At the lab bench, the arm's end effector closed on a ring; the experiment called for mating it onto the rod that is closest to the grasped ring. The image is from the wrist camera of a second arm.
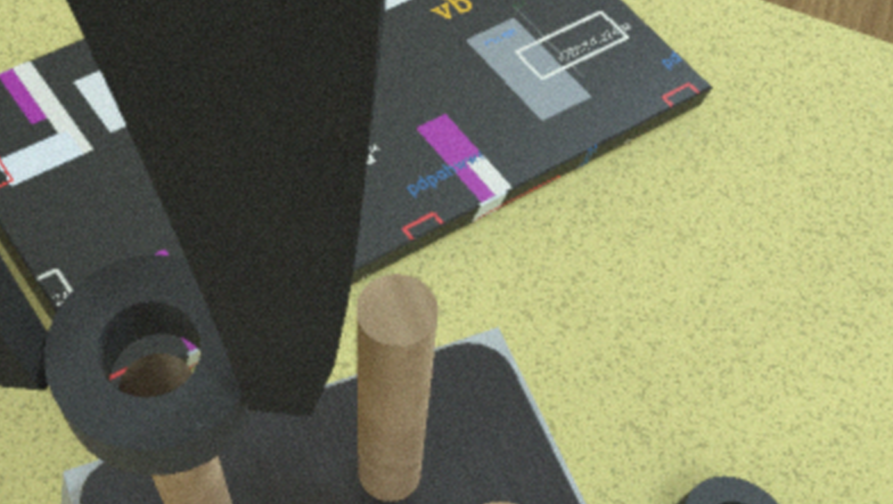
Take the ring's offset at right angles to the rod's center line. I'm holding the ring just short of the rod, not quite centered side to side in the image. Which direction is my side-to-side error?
Rightward.
